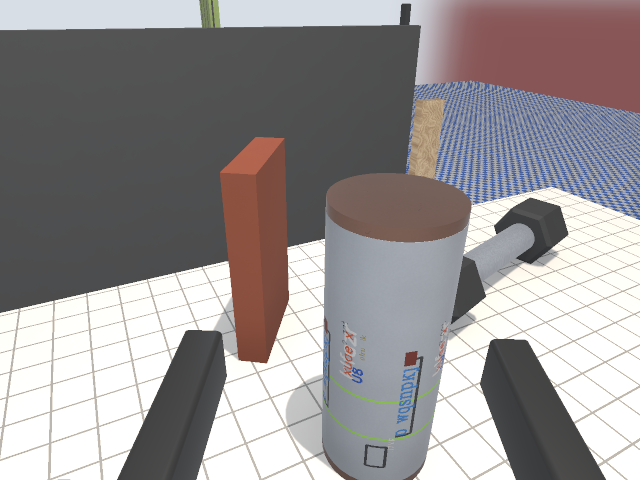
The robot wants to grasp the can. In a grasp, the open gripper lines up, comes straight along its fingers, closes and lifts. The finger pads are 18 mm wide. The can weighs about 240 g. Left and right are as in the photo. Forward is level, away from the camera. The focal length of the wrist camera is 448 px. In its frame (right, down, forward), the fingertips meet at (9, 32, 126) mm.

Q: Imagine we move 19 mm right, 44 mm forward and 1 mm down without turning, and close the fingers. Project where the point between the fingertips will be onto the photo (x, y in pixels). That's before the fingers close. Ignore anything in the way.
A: (396, 274)

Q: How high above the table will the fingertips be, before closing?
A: 109 mm

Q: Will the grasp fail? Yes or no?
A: Yes
